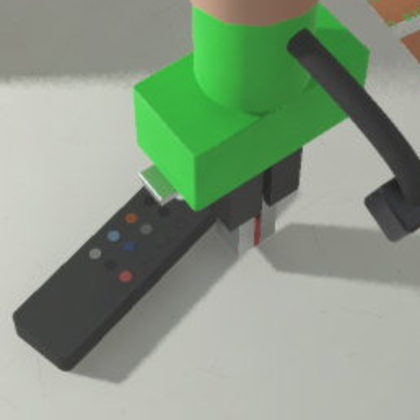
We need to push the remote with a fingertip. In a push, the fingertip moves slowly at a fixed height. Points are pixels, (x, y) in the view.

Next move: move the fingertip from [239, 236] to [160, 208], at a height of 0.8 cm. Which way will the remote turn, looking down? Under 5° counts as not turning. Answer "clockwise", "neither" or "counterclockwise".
counterclockwise
